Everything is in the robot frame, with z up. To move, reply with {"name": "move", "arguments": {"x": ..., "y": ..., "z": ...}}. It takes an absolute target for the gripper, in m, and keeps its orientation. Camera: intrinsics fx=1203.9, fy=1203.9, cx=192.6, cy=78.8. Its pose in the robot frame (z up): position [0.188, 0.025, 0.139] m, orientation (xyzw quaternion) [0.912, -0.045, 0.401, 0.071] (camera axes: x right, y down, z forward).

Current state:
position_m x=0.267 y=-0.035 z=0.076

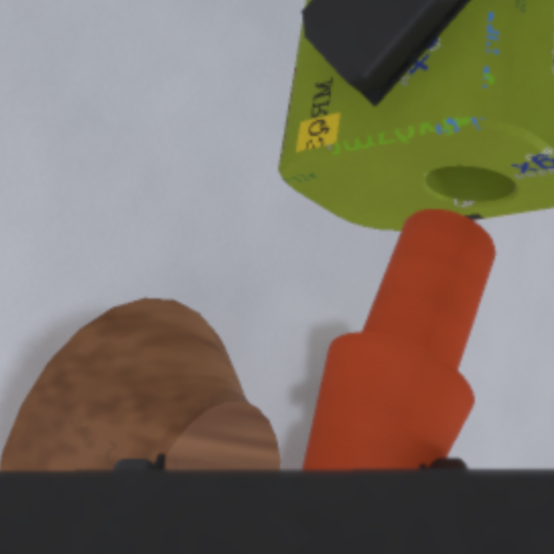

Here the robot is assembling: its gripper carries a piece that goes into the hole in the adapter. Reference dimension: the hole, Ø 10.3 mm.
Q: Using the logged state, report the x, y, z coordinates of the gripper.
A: x=0.267 y=-0.035 z=0.076
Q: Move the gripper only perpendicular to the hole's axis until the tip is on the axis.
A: {"name": "move", "arguments": {"x": 0.276, "y": -0.043, "z": 0.072}}
